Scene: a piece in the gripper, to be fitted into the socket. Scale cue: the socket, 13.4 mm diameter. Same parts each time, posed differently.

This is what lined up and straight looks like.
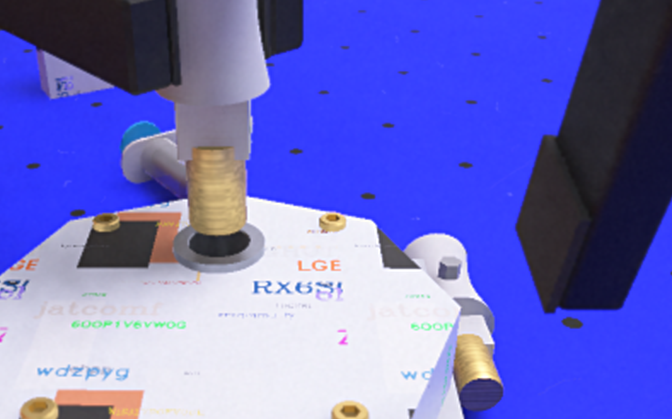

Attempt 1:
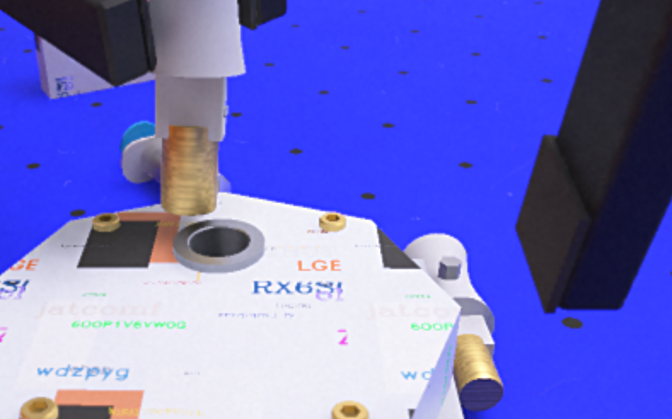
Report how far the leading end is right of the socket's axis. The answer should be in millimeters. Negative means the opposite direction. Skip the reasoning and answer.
-6.3
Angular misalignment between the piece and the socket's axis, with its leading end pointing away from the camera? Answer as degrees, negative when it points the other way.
-11
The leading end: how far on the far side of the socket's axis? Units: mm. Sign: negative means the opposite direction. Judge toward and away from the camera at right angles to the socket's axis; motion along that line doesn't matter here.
9.8
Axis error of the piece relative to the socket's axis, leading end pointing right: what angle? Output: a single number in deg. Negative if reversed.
-5
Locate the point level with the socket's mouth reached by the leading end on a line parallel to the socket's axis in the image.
(189, 221)

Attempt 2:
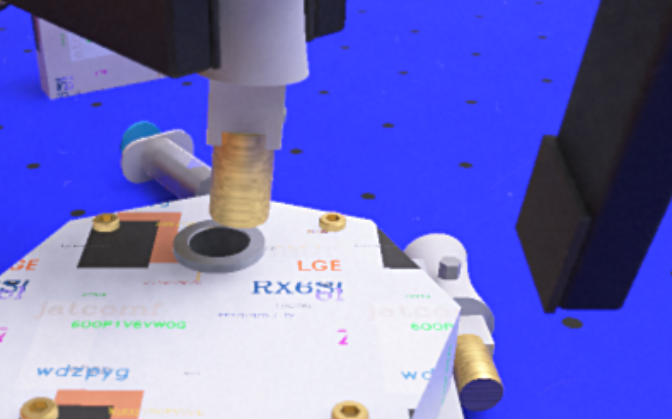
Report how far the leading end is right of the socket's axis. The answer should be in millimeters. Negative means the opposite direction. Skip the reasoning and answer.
4.5
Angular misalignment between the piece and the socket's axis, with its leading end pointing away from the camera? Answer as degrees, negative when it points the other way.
-4
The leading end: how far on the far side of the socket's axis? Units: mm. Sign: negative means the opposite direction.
-5.7
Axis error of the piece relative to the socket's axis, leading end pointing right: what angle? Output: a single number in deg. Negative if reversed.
-5
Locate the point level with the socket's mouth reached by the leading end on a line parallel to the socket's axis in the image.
(240, 253)

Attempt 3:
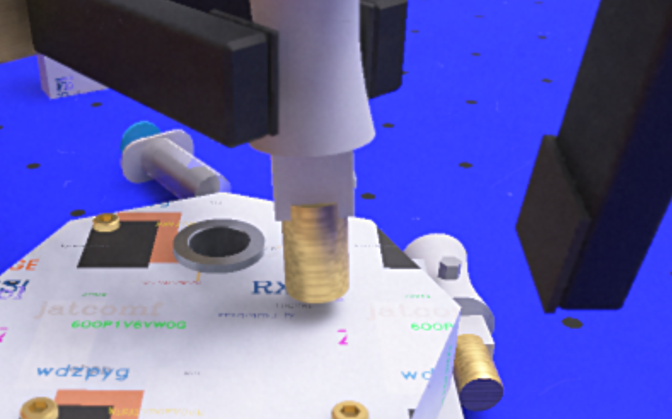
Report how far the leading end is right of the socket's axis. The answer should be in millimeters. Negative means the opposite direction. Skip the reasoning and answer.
20.5
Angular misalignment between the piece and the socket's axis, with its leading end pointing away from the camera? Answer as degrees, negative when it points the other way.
-6
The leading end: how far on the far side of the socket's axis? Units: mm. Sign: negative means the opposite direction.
-22.8
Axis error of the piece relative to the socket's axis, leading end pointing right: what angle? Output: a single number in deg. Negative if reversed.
3
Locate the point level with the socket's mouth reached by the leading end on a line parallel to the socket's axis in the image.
(317, 297)

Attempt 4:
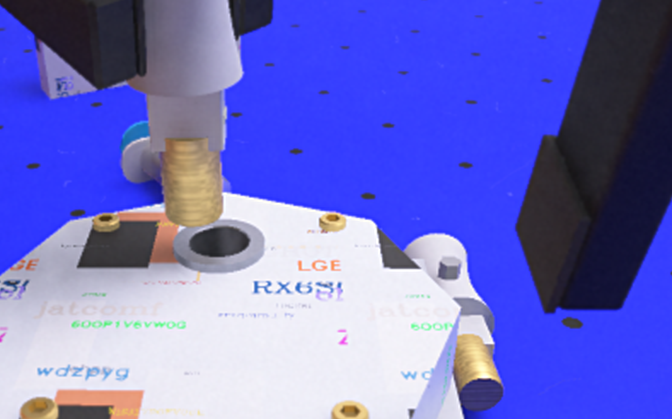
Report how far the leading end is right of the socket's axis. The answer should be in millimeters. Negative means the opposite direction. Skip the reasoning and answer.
-5.0
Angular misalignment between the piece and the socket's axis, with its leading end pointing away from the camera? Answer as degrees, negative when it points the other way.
1
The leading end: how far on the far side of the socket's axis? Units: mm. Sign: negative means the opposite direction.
-0.2
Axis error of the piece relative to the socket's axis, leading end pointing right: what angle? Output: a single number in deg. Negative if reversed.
1
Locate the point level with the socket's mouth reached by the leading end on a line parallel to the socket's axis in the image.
(196, 242)

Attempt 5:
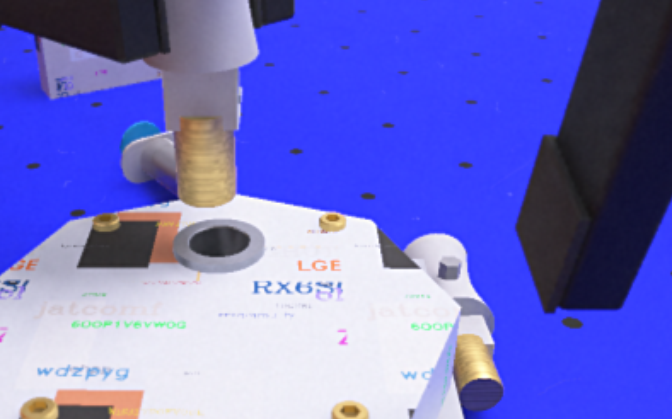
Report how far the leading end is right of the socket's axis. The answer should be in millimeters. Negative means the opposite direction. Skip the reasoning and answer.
-2.1
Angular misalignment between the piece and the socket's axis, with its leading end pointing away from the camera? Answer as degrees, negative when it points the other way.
0
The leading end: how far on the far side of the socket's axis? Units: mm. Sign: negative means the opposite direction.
1.4
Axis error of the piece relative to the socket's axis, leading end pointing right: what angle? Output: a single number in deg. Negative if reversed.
0
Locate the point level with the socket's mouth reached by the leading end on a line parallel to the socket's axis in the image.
(209, 238)

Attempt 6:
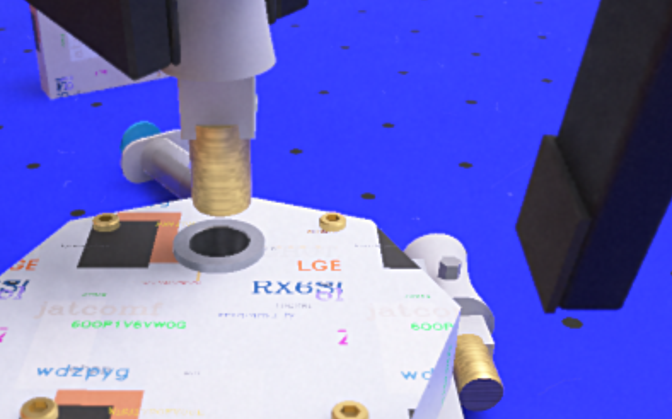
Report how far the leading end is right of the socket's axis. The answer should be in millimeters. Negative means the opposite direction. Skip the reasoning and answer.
1.0
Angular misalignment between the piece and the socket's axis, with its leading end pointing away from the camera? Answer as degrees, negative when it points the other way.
0
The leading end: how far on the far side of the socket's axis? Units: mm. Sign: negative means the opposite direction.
-1.4
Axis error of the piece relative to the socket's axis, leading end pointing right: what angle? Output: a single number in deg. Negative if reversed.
0
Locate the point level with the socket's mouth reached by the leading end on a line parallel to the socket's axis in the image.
(223, 243)

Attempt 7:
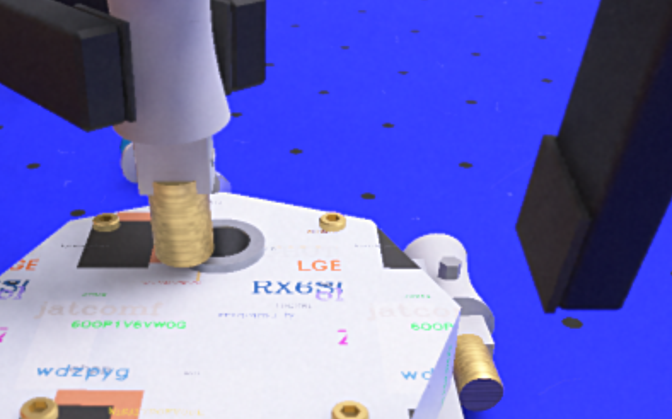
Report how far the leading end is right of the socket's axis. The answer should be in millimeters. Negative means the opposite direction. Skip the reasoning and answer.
-7.6
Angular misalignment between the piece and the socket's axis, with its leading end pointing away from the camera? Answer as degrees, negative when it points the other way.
3
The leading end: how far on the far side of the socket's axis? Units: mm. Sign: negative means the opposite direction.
-5.6
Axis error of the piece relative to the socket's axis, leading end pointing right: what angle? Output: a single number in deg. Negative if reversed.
1
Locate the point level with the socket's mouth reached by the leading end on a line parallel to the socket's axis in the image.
(184, 255)
